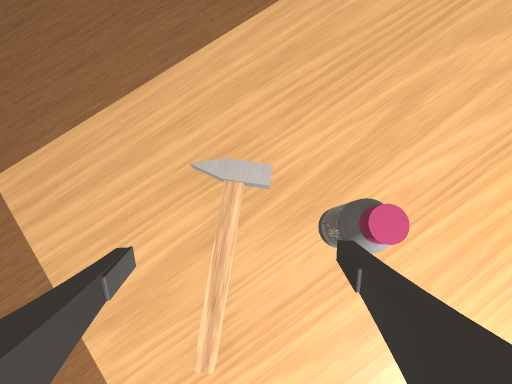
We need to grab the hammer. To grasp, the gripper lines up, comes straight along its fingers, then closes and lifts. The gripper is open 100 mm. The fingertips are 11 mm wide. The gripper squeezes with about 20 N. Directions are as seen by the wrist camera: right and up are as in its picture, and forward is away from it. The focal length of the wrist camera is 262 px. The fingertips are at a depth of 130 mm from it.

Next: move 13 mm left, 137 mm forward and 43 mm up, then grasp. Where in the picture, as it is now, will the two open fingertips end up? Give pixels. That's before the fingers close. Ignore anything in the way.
[184, 181] and [282, 178]

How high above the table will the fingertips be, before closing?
28 mm

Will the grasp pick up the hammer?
No.
